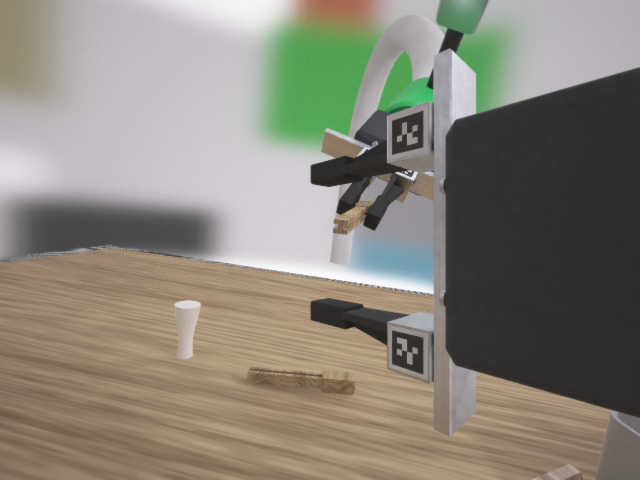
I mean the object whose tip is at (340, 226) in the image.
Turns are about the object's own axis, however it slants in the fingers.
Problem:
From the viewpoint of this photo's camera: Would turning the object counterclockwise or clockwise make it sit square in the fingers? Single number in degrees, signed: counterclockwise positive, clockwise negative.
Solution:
-19
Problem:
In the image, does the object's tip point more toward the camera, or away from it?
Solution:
toward
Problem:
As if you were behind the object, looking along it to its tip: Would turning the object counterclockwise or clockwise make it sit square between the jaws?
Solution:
counterclockwise
